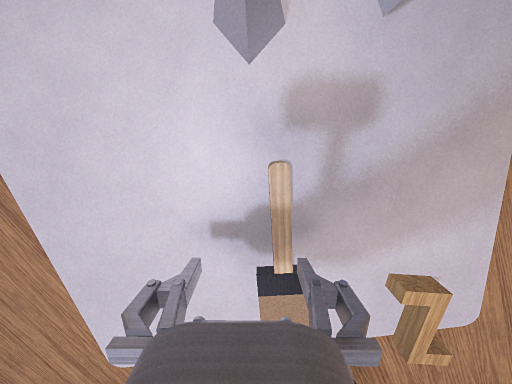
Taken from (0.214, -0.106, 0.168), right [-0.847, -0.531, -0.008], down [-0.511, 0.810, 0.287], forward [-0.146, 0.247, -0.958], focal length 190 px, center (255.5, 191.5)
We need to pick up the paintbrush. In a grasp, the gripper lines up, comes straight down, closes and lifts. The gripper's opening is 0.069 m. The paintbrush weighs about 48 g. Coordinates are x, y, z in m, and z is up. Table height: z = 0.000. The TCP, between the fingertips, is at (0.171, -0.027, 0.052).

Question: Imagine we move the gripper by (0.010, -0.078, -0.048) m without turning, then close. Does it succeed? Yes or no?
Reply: No

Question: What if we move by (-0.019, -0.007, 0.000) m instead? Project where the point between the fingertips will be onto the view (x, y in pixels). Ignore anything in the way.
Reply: (276, 270)

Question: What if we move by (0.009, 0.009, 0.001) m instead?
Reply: (232, 269)

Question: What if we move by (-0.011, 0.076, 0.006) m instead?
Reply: (211, 343)

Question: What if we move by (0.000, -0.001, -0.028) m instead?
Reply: (251, 242)
